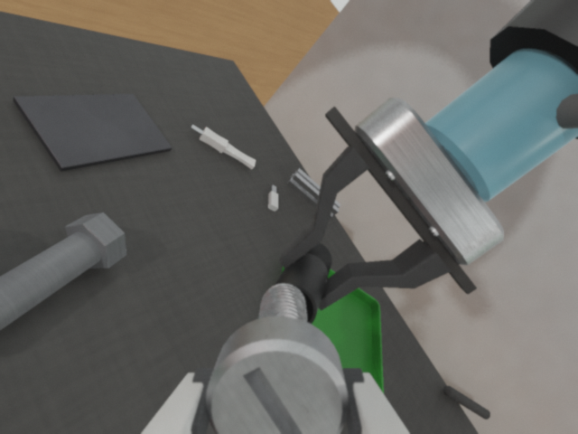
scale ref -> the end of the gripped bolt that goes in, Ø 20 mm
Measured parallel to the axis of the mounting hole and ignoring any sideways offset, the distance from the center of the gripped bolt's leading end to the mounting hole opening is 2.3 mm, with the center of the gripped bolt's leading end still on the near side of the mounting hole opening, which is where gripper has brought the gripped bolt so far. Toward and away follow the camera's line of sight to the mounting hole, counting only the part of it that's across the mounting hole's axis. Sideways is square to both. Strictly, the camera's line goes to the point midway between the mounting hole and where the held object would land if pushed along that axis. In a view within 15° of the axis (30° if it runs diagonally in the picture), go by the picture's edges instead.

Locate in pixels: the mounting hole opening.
[291, 307]
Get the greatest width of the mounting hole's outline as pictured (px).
46
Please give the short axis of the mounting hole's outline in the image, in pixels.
39
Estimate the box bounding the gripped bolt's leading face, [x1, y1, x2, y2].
[263, 284, 303, 322]
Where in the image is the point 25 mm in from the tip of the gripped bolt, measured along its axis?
[281, 332]
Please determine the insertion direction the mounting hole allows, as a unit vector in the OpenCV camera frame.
[0.23, -0.28, 0.93]
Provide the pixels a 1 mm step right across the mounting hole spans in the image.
2.2
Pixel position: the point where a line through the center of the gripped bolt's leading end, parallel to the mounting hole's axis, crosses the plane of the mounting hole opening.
[284, 301]
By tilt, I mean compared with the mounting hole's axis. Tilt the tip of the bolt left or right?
Right
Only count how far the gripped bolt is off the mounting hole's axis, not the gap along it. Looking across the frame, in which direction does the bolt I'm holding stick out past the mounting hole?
To the left.
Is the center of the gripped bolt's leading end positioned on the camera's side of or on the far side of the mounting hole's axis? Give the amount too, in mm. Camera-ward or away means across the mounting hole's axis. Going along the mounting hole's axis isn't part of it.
1.7 mm to the camera's side
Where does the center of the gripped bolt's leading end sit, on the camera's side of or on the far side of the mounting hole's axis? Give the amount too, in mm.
1.7 mm to the camera's side
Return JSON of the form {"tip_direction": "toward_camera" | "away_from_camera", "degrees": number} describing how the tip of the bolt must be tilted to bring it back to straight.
{"tip_direction": "toward_camera", "degrees": 10}
